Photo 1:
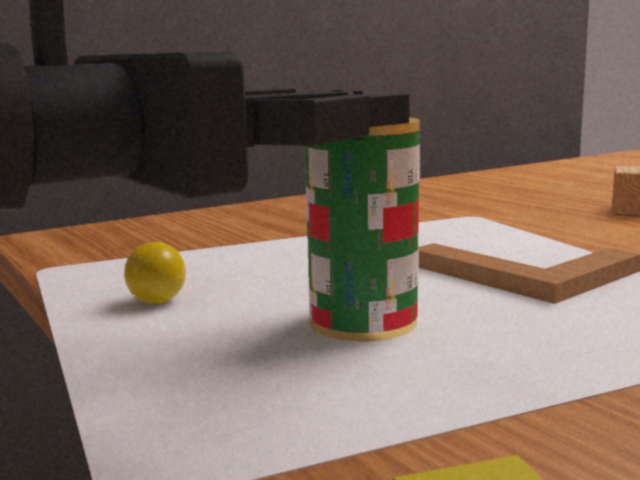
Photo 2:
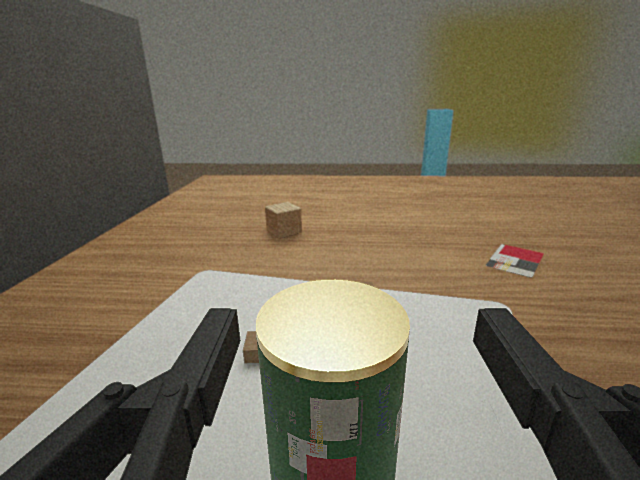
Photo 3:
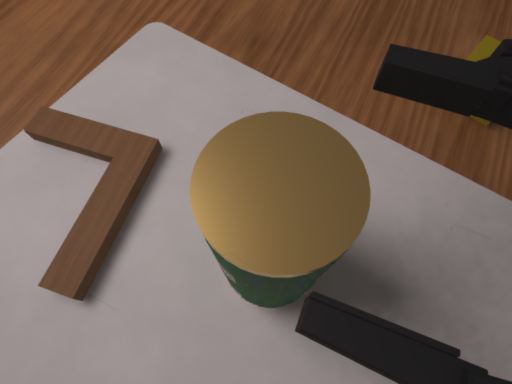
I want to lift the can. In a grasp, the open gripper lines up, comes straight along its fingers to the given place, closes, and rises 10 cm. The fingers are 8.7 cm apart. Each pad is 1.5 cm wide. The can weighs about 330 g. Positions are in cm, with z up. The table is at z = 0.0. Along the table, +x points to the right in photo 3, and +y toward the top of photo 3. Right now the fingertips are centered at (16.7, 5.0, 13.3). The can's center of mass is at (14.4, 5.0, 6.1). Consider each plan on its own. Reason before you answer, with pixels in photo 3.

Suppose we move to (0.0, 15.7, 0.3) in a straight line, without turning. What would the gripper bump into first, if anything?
Path of the gripper's tip: (348, 168) to (96, 132)
Height above the table: 13.3 cm to 0.3 cm
After 1.8 cm, a finger hits the can at (265, 273).
Answer: The can

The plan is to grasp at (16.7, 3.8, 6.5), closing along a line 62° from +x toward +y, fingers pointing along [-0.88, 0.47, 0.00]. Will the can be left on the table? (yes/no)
Open fingertips: (280, 335) and (349, 185)
Their height above the table: 6.5 cm
Way in: clear.
The fingers overlap it by 0.8 cm from their tips.
They meet a corner or a slope.
That's too steep for friction to hold.
Answer: yes
